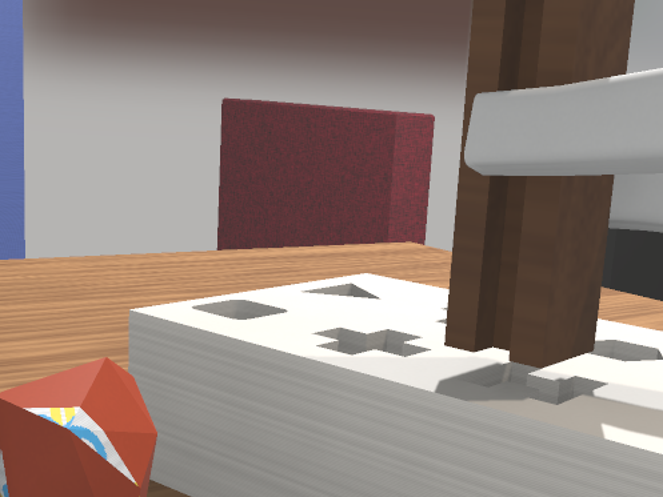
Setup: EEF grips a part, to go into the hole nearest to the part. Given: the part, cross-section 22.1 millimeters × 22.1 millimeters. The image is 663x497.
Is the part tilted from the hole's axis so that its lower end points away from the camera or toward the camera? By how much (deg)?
0.0°
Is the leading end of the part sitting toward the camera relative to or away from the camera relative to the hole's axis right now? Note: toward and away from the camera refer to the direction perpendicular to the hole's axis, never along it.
Away
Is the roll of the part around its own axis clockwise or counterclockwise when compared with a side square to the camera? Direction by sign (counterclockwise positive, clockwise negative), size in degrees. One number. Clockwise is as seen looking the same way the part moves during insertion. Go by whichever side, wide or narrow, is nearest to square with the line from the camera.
-28.8
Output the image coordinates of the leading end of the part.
[519, 348]
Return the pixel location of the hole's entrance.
[533, 381]
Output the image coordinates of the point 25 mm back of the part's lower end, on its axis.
[532, 225]
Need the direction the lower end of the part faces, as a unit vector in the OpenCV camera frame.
[-0.06, 0.97, 0.22]
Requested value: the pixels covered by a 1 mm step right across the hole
5.0
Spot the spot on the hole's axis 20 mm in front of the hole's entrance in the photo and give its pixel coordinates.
[543, 284]
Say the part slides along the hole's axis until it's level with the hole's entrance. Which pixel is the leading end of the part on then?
[516, 377]
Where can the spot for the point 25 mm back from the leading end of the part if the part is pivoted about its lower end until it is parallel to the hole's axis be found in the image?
[532, 225]
